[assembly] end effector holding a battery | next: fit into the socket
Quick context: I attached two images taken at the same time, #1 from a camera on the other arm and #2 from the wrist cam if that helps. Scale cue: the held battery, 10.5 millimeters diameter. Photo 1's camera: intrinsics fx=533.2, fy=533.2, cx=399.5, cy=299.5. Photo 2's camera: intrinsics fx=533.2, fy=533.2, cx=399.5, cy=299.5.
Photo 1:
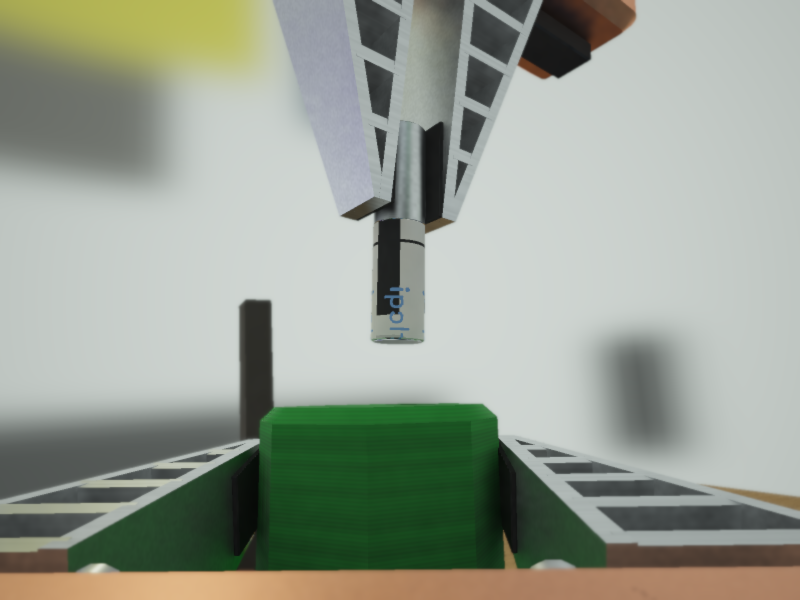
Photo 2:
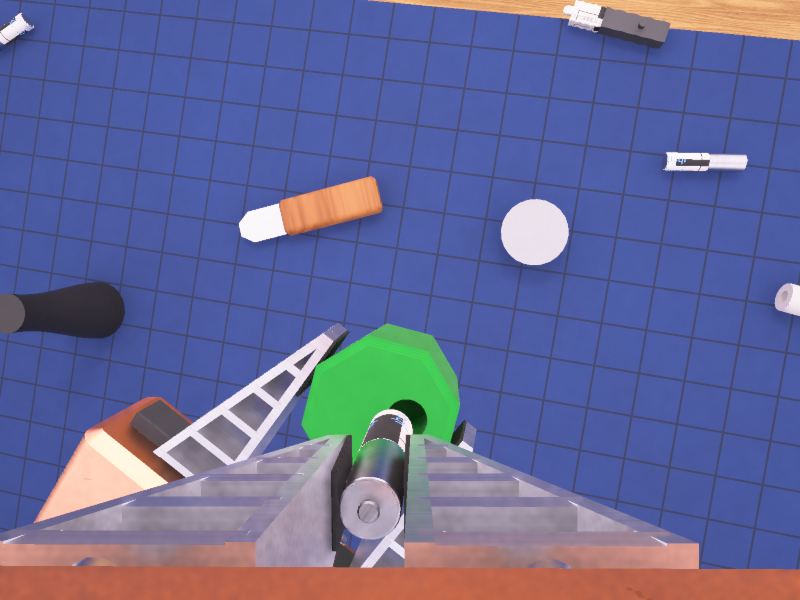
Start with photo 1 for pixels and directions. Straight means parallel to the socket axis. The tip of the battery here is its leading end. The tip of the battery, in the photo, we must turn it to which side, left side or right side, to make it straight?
right

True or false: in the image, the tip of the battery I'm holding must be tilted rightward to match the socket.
True

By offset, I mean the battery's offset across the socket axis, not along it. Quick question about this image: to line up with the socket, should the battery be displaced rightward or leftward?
It should be displaced rightward.

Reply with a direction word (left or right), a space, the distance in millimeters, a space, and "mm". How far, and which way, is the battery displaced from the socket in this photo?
left 2.6 mm

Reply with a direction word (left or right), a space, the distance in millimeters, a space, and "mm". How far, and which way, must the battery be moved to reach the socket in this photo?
right 2.6 mm

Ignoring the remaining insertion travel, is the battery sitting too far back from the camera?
No.

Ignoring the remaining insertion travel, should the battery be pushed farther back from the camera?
Yes.
